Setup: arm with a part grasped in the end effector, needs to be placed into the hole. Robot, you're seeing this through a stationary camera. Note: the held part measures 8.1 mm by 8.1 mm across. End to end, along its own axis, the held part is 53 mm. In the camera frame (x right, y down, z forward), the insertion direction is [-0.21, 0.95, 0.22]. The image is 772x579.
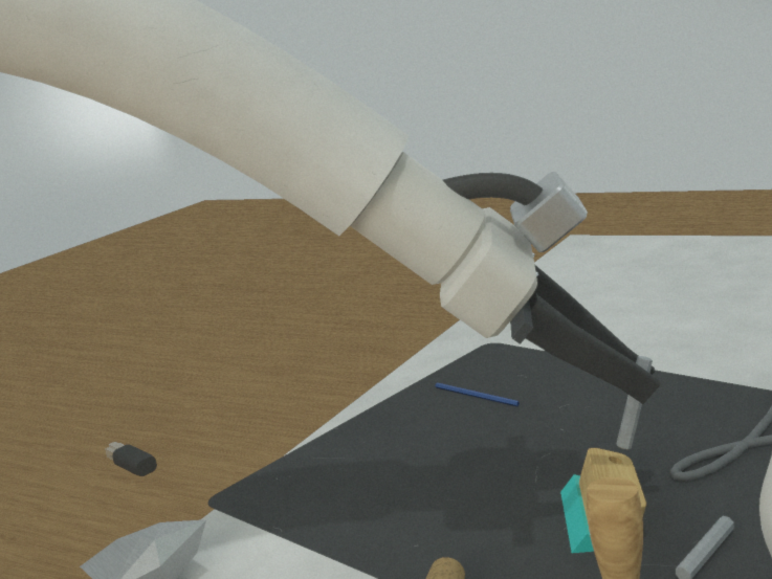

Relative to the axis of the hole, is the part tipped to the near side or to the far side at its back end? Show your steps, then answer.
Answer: If it were straight, the part would be seen about 67° from end-on
It's seen about 75° from end-on
Its back end leans 75 - 67 = 8° to the far side, so its tip points to the near side
=> far side
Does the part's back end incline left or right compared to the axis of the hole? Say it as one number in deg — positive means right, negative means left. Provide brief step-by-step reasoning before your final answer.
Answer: Tip at (623, 447)
50 mm back along its center line: (643, 363)
If it were straight, that would be at (646, 367)
The difference has a component of 3.8 px left
At about 1.83 px/mm, that's 3.8 / 1.83 = 2.1 mm
Its back end leans asin(2.1 / 50) = 2° that way, so its tip points right
=> -2
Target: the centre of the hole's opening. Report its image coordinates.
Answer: (615, 460)
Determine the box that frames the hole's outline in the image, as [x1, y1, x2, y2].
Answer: [608, 456, 622, 464]
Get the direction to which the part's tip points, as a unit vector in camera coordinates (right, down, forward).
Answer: [-0.22, 0.97, 0.07]
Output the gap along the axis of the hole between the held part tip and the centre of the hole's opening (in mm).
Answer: 10.3
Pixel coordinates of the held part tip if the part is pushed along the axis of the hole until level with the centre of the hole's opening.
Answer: (618, 463)
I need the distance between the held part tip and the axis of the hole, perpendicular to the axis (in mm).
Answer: 3.0
